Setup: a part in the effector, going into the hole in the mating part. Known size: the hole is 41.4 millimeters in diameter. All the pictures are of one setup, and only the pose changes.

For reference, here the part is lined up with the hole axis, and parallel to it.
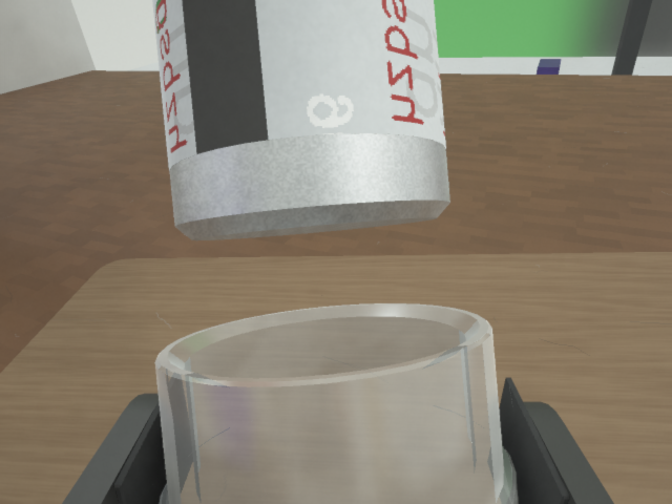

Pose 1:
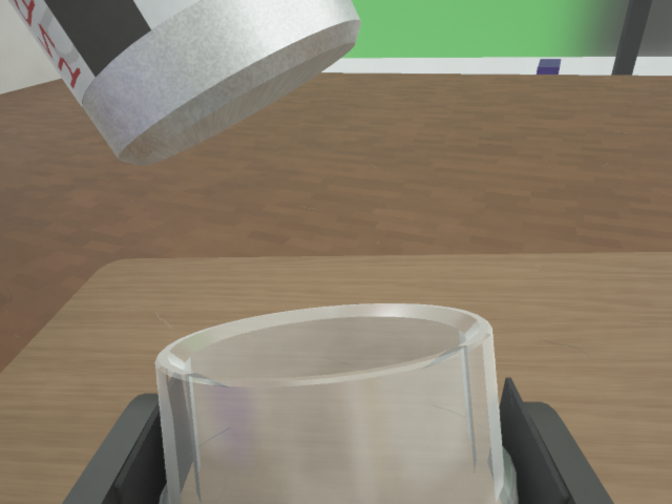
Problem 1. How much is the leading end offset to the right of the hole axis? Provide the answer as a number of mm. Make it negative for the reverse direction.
-8.2
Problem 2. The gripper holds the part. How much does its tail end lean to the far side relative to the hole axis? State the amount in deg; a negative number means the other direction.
-14
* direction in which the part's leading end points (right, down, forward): [0.48, 0.83, 0.28]

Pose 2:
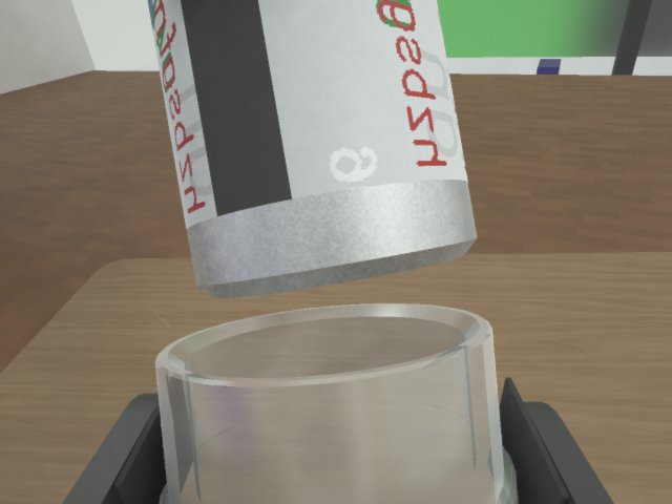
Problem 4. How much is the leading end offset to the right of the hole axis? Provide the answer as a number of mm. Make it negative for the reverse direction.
2.8
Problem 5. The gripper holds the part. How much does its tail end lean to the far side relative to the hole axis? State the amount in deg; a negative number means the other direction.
1
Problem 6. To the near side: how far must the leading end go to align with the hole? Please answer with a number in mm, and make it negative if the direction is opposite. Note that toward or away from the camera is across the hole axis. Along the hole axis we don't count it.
-2.1
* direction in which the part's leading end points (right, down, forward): [0.17, 0.99, 0.00]

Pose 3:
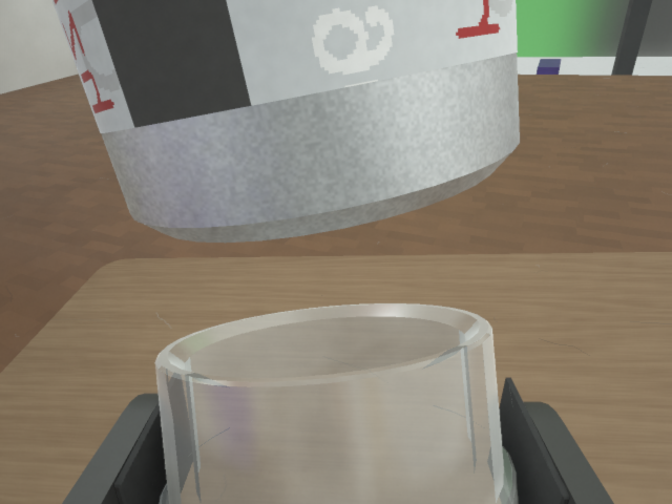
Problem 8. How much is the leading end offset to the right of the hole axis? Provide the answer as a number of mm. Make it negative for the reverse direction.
1.8
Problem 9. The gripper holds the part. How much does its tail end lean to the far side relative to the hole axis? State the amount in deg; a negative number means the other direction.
-19
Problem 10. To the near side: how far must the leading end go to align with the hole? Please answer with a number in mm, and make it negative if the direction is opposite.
-17.9
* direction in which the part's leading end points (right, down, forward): [0.18, 0.92, 0.35]

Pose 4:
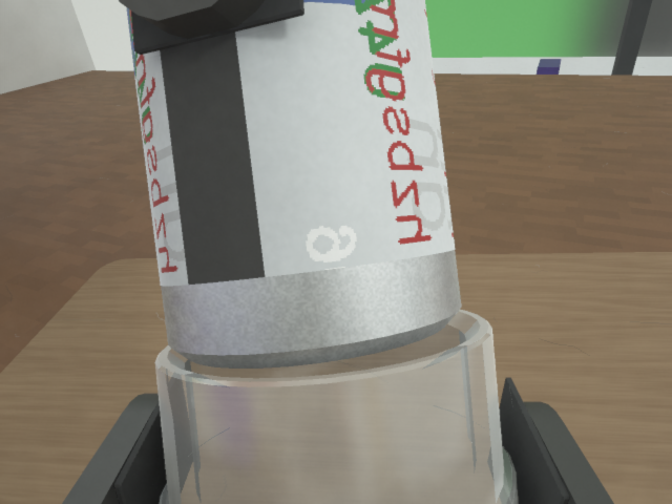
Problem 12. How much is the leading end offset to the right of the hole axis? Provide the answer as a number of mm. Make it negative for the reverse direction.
-1.0
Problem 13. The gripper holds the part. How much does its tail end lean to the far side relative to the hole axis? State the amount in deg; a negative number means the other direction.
1
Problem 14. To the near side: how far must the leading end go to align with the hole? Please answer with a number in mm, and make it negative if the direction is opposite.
-4.2
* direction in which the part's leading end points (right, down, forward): [0.12, 0.99, 0.00]
